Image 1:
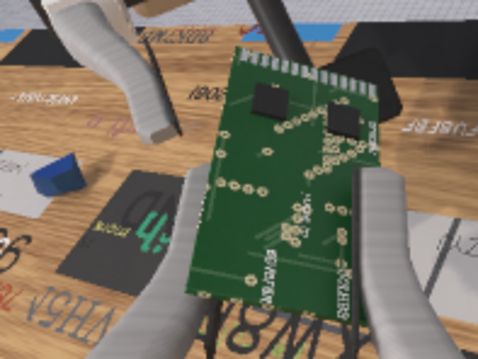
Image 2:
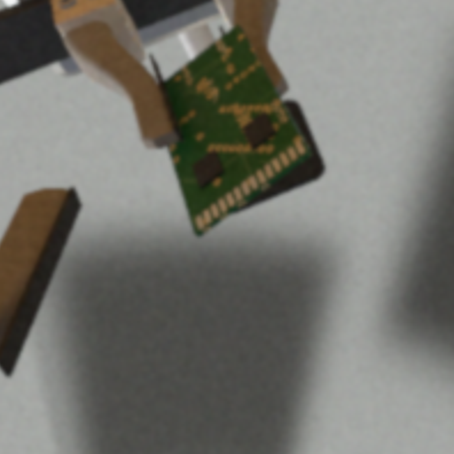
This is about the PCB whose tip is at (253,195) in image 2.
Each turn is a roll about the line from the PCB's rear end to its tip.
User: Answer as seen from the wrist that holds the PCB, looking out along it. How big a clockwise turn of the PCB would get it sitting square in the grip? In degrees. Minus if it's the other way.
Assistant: -18
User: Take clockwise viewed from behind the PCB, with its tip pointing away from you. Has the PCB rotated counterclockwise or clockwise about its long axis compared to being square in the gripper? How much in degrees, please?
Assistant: clockwise, 18 deg
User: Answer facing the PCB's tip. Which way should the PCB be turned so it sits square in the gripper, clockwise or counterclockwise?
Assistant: clockwise
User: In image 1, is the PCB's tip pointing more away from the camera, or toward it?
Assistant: away
